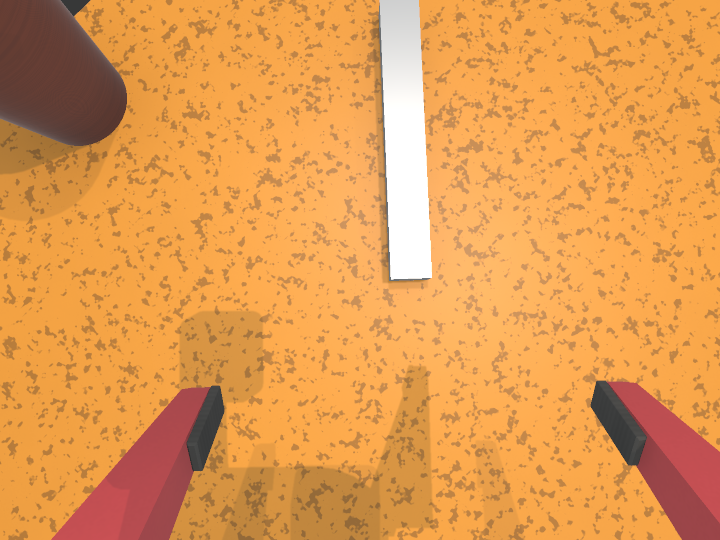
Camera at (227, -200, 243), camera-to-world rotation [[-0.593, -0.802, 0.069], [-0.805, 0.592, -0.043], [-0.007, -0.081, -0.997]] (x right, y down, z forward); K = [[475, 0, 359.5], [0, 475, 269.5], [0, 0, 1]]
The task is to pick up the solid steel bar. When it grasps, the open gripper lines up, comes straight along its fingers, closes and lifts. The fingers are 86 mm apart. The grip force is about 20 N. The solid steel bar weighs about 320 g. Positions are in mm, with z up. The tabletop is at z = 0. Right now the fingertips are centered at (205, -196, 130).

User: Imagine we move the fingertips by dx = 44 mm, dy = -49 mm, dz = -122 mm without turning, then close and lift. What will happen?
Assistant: It's held firmly, and lifts cleanly.

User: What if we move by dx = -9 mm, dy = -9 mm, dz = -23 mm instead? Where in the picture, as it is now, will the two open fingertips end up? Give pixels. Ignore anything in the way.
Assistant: (291, 388) and (596, 384)
